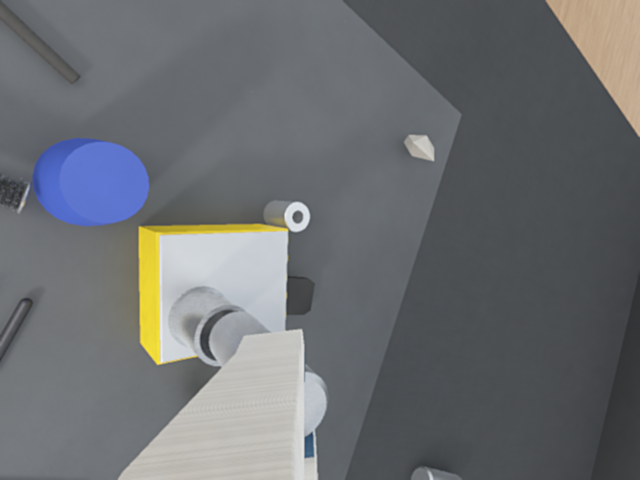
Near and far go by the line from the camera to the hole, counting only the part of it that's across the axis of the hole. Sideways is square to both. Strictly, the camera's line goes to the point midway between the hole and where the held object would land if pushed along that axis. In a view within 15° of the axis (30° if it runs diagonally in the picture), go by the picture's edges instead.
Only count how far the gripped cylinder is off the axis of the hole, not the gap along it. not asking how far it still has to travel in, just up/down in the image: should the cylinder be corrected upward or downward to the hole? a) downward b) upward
a
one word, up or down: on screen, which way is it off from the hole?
up
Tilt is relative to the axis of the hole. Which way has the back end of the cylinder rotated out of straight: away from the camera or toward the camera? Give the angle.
Toward the camera, 4°
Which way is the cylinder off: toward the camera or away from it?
Away from the camera, 1.8 mm.
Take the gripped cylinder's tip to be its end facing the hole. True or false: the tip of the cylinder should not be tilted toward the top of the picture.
True
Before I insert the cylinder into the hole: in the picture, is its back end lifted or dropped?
Dropped
